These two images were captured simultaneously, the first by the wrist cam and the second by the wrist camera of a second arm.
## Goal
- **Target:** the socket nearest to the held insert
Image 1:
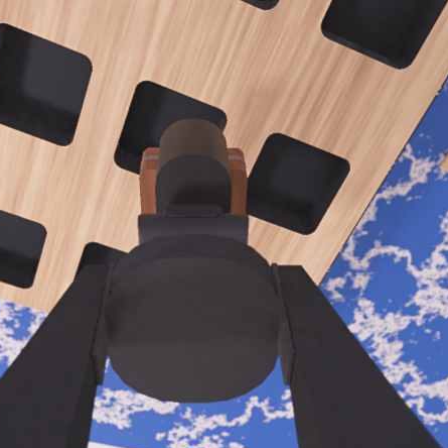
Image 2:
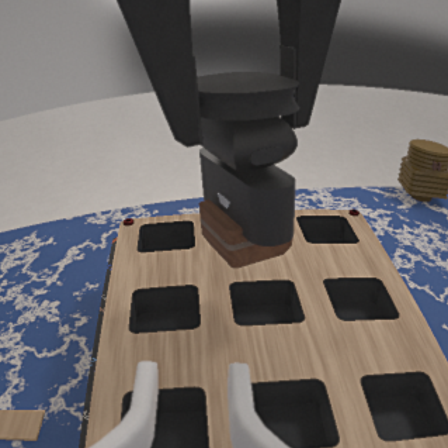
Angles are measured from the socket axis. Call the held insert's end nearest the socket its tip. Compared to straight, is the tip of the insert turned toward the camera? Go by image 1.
Yes

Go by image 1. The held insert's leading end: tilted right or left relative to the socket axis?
Left

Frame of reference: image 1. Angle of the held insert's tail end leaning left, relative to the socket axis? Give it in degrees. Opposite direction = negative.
-2

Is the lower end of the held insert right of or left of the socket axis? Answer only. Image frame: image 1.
Right

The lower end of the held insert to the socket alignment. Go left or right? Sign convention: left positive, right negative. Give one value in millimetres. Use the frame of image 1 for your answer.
+9.4

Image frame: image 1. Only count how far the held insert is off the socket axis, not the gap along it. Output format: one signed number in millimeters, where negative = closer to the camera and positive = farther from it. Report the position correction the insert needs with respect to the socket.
-2.7

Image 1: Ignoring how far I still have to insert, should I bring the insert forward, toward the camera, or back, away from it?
I should bring it forward.

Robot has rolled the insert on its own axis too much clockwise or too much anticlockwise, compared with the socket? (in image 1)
anticlockwise

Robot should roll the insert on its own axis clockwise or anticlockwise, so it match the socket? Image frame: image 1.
clockwise
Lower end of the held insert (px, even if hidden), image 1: [193, 187]
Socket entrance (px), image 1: [169, 139]
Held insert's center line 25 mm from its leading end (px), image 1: [193, 228]
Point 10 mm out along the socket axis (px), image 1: [167, 150]
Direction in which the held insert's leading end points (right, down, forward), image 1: [0.00, -0.61, 0.79]
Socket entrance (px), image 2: [265, 301]
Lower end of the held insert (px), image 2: [246, 247]
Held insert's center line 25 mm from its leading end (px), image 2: [244, 194]
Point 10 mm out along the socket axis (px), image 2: [266, 284]
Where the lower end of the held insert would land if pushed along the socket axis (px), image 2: [245, 302]
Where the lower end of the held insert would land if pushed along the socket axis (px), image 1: [195, 150]

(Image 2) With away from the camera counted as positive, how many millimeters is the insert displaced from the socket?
-1.4 mm

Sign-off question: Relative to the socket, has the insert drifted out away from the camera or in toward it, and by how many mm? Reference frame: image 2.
In toward the camera, 1.4 mm
